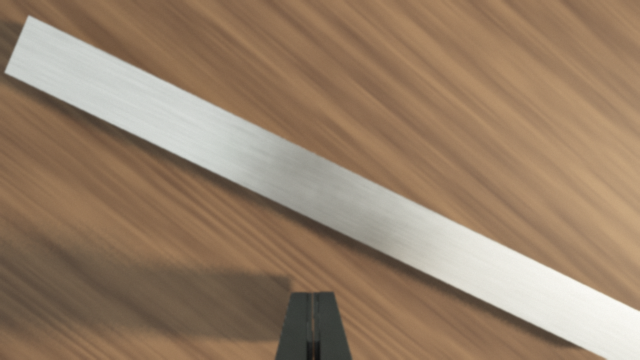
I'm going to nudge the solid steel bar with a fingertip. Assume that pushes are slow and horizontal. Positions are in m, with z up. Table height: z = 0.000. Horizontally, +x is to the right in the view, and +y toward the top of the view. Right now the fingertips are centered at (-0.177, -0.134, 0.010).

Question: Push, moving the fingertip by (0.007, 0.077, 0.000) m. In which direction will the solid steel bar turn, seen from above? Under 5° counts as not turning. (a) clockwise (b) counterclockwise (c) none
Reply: a
